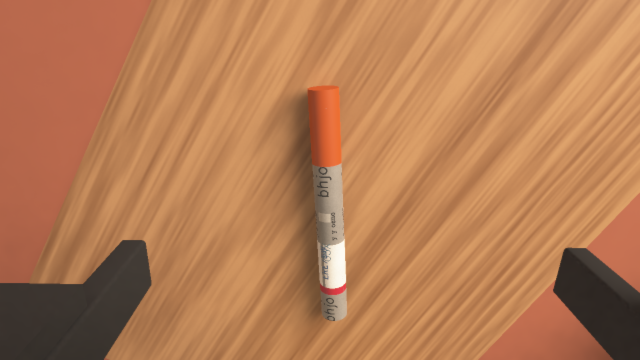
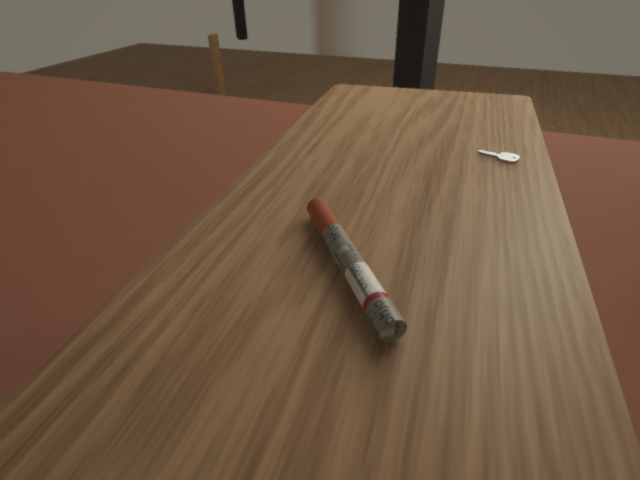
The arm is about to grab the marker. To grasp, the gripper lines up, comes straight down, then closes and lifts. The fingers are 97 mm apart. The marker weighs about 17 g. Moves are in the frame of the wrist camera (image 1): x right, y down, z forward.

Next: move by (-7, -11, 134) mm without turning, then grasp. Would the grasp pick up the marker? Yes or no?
Yes

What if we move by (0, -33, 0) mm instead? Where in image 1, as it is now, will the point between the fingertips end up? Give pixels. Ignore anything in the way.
(354, 125)

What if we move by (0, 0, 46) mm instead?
(344, 238)

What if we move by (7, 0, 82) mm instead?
(355, 226)
